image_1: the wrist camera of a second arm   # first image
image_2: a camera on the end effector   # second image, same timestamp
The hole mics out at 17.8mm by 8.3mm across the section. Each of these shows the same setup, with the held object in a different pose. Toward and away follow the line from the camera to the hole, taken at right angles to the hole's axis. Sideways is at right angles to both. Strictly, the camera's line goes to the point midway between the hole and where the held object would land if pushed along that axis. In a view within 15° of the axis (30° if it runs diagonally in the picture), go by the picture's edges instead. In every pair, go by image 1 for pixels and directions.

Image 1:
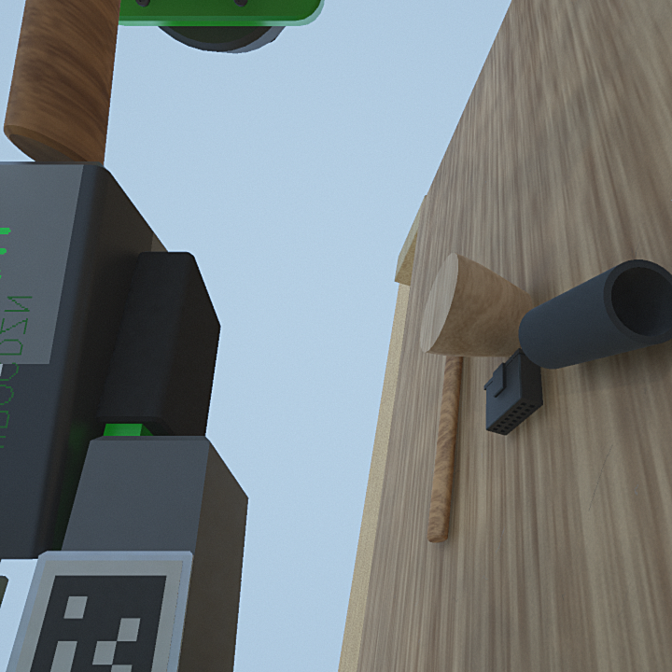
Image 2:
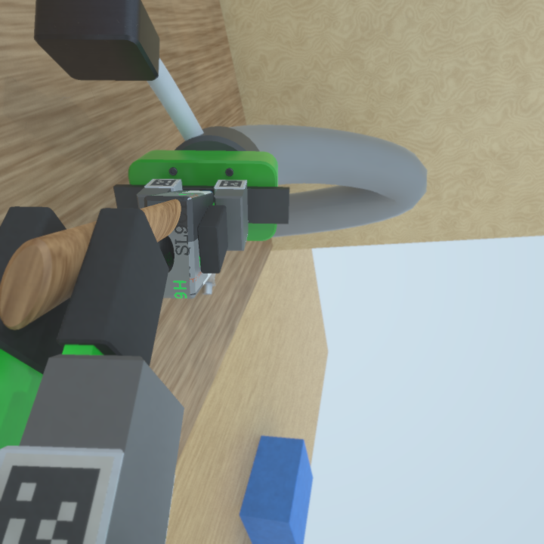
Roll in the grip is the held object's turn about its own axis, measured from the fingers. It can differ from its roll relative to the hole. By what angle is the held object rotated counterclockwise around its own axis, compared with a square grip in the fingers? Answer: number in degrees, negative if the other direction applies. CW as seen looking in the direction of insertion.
-25
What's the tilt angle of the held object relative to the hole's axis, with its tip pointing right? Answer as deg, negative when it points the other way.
2
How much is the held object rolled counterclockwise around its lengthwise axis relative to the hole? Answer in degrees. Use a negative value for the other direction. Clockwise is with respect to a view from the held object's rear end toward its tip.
-25
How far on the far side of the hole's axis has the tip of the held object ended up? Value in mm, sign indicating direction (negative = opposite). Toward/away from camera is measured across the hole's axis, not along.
-12
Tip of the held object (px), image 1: (56, 161)

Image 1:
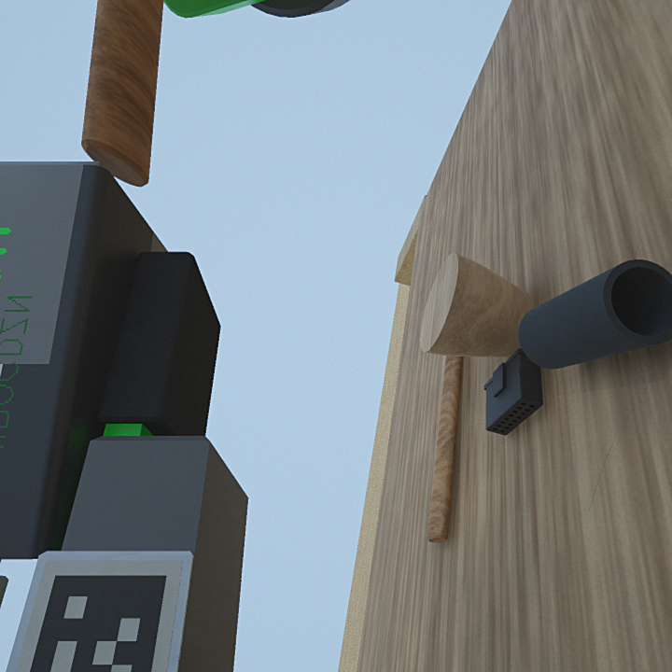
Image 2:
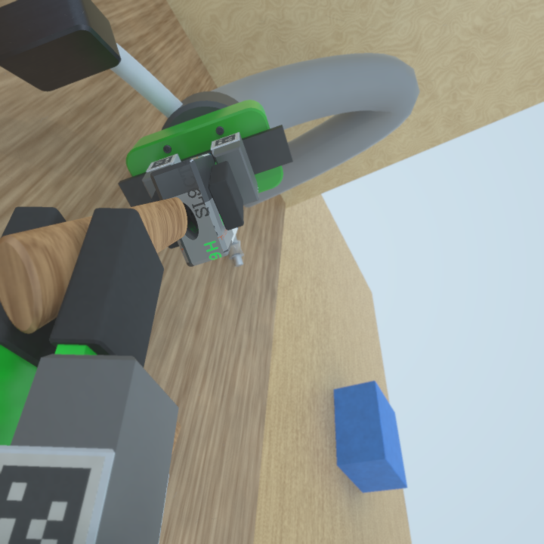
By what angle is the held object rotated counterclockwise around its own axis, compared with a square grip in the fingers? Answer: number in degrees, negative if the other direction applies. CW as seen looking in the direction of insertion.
5
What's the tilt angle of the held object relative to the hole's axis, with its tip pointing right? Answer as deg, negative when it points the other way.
2
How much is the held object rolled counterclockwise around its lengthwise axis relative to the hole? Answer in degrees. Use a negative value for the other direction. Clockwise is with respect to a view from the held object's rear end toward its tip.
-14
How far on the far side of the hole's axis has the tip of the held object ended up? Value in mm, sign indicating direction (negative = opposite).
-4
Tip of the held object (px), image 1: (116, 168)
